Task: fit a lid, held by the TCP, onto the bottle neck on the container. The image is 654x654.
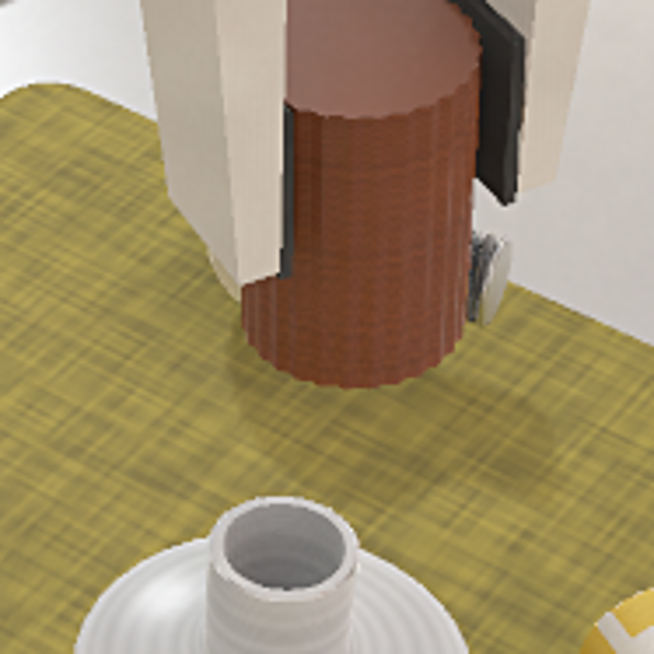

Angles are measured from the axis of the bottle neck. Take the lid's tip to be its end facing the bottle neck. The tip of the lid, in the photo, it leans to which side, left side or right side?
right
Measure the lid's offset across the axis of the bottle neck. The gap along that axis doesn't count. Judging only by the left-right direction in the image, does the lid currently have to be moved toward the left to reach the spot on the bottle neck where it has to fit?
Yes
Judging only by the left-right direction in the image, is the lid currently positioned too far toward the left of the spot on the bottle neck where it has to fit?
No
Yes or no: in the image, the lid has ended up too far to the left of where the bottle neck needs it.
No
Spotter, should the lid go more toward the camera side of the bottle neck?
Yes
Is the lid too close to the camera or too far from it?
Too far
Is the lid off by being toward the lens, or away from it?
Away from the lens, 3.0 mm.
